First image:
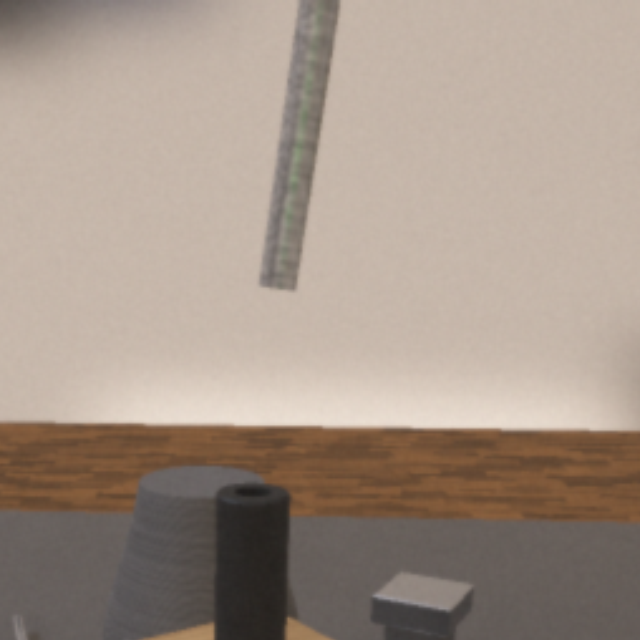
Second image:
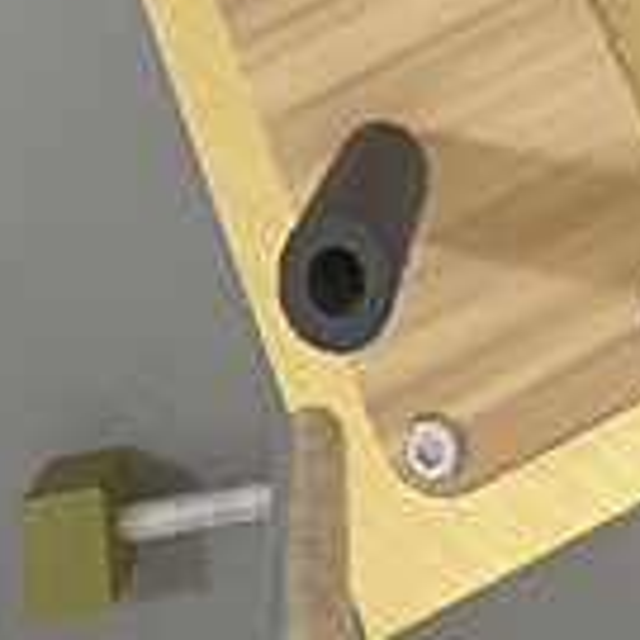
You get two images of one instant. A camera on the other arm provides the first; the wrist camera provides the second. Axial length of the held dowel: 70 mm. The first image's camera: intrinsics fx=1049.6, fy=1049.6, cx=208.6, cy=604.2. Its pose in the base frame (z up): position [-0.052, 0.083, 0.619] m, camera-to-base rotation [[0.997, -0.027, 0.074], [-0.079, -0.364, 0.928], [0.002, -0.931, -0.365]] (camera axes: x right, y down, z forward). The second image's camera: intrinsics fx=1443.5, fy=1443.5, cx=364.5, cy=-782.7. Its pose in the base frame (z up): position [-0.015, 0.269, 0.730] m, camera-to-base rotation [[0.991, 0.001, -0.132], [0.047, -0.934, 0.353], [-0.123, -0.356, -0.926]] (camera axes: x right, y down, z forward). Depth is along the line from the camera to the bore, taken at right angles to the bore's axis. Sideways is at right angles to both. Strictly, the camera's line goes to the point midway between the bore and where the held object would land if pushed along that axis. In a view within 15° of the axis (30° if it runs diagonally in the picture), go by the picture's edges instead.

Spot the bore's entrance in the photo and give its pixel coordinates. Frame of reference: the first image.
(252, 491)
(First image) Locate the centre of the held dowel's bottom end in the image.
(276, 288)
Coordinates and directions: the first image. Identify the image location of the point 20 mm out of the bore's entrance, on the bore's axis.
(255, 348)
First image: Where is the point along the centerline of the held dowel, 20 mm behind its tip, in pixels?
(301, 123)
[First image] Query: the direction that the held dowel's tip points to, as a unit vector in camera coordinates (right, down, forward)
[-0.14, 0.95, 0.30]
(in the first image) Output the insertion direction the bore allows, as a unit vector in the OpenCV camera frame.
[0.00, 0.93, 0.36]
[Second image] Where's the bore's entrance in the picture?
(335, 281)
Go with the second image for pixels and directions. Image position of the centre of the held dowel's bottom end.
(312, 449)
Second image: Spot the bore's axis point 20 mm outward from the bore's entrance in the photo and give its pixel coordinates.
(297, 369)
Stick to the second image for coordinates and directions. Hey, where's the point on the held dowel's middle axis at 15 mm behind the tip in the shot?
(308, 544)
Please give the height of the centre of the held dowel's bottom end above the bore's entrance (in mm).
28
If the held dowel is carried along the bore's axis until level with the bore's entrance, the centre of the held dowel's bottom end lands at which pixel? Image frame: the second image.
(362, 310)
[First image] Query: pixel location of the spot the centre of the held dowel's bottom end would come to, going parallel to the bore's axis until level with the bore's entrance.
(271, 495)
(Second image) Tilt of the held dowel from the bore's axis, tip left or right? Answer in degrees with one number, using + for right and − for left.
-6
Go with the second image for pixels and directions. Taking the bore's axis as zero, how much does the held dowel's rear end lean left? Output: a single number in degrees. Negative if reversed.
-6
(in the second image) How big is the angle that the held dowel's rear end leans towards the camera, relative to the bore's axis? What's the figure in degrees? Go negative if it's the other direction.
6
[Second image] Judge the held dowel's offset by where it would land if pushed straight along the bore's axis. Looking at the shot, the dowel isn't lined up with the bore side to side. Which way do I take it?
Left
